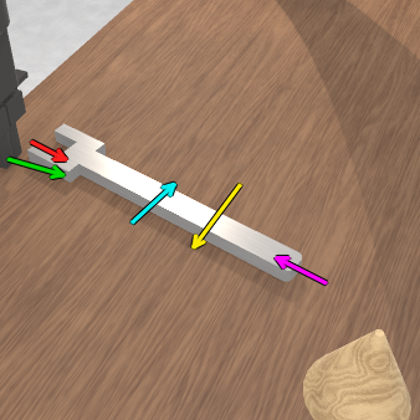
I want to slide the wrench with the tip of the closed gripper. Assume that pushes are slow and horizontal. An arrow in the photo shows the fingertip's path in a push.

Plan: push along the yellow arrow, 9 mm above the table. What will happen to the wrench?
It slides, and turns clockwise by about 20° (seen from above).
